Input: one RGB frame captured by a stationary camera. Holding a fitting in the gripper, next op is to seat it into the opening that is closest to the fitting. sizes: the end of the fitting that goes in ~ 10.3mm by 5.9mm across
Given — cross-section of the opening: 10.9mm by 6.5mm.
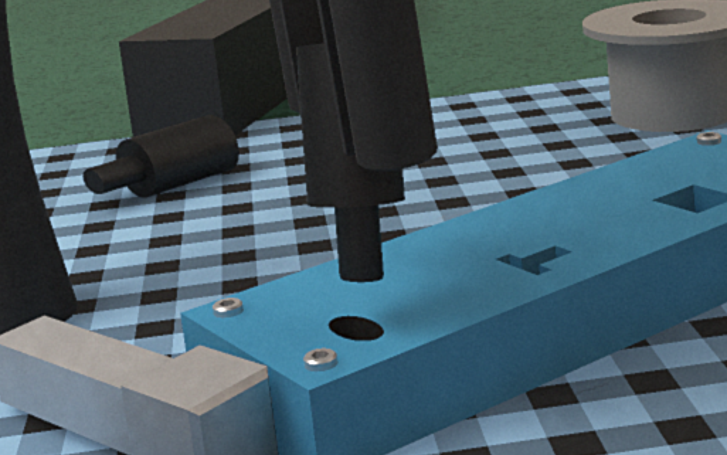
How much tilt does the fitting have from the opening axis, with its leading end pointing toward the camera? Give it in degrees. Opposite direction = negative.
14
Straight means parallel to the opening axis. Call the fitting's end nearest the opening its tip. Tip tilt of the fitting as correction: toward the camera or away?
As correction, the tip should be tilted 14° away from the camera.
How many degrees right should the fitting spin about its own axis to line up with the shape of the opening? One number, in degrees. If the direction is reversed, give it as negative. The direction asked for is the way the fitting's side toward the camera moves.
15
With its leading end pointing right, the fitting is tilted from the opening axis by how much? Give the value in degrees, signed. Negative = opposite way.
-2
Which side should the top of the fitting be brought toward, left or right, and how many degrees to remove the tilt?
Left, 2°
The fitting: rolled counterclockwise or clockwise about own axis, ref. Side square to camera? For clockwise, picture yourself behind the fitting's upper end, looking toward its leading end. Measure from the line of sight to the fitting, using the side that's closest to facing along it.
counterclockwise
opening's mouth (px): (355, 328)
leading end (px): (361, 278)
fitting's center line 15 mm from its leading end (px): (353, 174)
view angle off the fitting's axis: 82°
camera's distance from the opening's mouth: 20.6 cm
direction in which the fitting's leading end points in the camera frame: [0.07, 1.00, -0.03]
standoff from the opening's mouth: 8 mm
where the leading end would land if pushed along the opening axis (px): (367, 327)
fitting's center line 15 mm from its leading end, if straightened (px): (350, 179)
